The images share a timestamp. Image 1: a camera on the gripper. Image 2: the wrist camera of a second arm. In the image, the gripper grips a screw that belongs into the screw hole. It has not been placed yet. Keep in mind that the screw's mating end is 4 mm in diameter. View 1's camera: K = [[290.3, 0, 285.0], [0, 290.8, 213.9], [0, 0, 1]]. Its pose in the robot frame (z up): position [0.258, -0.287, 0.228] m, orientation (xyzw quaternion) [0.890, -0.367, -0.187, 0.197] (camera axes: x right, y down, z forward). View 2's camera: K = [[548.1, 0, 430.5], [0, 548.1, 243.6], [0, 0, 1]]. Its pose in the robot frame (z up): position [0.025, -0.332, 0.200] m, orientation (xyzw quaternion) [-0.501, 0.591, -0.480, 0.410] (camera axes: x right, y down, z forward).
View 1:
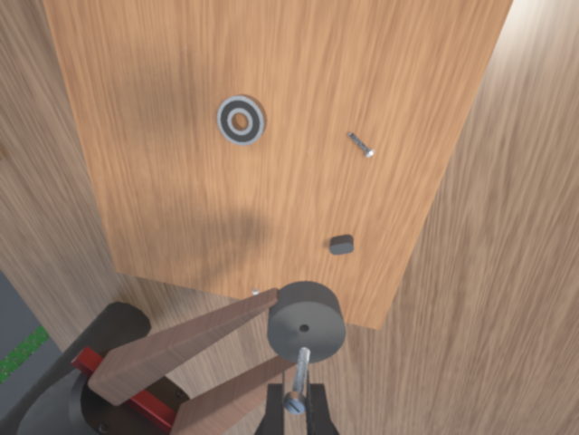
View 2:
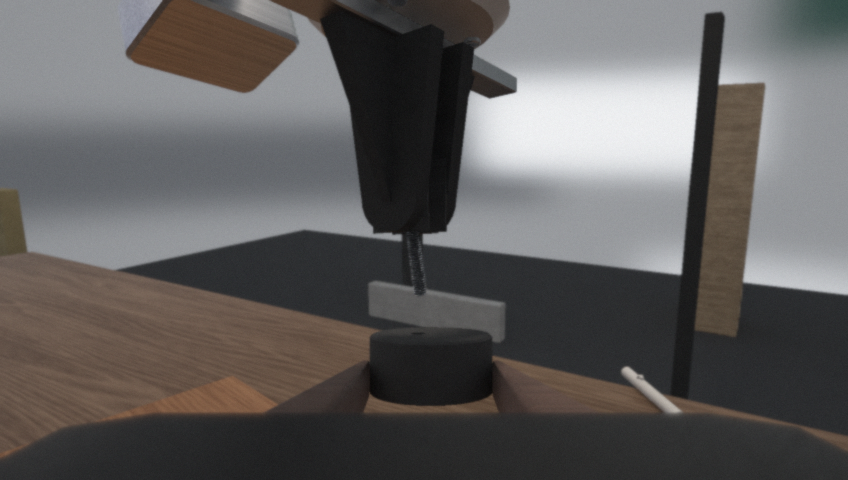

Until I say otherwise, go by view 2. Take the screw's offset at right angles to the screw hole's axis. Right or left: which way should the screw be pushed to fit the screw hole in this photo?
It should be pushed to the left.
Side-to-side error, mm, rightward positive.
0.6 mm
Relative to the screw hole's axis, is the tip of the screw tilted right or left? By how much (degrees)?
7° right
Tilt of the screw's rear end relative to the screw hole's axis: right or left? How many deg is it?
7° left
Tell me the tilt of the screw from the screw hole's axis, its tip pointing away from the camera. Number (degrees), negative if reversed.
+10
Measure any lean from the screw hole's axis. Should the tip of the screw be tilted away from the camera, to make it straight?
No
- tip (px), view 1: (305, 351)
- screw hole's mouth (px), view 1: (304, 328)
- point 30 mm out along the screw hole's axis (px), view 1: (309, 392)
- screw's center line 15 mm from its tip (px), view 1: (298, 384)
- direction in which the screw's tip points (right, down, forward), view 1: [0.21, -0.37, 0.90]
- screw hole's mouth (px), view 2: (418, 333)
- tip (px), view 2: (420, 294)
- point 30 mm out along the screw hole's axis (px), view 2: (418, 230)
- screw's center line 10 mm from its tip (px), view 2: (416, 260)
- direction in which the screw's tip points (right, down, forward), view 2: [0.12, 0.98, 0.15]
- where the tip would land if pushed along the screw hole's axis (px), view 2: (420, 333)
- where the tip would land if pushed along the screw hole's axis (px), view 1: (303, 330)
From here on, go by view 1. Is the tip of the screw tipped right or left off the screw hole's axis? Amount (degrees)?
12° right
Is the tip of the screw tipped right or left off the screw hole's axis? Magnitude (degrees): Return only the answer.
12° right
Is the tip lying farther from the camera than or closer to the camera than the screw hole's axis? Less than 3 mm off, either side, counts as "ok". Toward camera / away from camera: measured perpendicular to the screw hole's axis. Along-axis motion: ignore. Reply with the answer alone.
ok
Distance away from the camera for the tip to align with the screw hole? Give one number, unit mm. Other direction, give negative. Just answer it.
-1.1
